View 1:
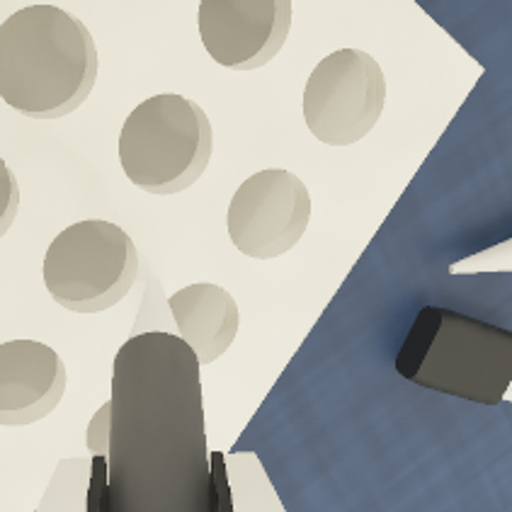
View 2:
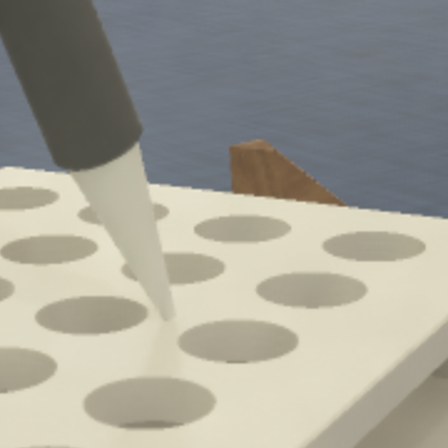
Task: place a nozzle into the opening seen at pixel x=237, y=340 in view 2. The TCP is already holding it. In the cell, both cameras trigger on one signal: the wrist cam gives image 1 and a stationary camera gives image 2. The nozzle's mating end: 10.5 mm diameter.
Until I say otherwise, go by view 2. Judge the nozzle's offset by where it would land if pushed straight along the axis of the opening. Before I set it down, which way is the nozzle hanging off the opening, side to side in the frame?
Left
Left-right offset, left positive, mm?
9.4 mm
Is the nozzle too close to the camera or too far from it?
Too far
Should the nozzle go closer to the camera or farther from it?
Closer
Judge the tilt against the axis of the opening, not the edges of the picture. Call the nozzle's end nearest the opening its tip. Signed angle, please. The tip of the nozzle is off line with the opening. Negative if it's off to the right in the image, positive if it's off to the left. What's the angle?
-18°
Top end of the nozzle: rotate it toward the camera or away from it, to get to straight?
Away
